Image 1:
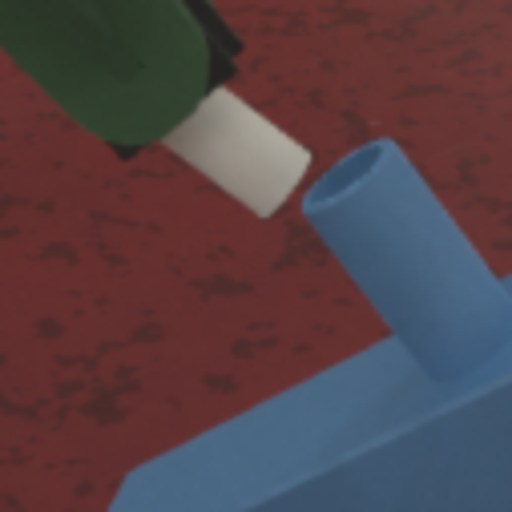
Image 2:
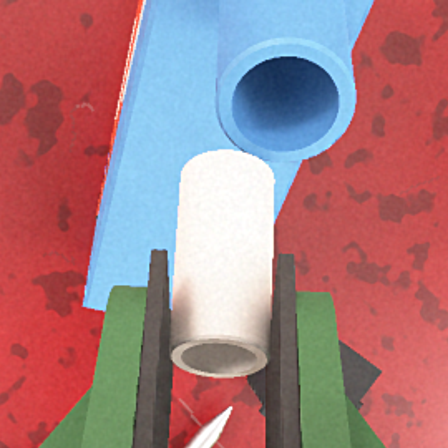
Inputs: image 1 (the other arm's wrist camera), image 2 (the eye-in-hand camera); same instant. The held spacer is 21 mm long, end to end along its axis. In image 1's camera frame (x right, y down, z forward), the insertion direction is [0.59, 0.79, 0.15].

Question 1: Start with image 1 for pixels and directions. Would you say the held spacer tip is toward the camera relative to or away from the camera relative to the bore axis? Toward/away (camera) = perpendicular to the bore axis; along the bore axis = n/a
Away
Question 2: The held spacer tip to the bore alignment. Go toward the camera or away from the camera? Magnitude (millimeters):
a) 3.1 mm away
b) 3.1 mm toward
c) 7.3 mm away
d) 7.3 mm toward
d
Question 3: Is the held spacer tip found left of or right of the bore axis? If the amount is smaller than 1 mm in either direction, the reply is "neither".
Left
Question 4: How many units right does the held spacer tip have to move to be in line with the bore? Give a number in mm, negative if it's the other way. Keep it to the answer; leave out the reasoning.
6.9
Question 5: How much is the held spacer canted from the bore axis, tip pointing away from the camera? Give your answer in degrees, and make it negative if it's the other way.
-4
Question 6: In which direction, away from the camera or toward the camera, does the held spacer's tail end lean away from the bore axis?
Away
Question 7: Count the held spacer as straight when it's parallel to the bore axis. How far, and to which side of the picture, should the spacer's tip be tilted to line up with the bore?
15° to the left
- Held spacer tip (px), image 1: (286, 186)
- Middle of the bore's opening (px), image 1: (346, 173)
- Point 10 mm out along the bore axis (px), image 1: (298, 111)
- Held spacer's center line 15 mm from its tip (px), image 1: (194, 115)
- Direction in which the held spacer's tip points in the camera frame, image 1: [0.79, 0.61, 0.09]
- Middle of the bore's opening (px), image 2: (285, 106)
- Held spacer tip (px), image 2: (227, 180)
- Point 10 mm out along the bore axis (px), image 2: (287, 168)
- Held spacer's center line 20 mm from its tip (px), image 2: (219, 347)
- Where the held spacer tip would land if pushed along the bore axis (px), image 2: (227, 171)
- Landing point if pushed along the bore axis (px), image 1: (293, 195)
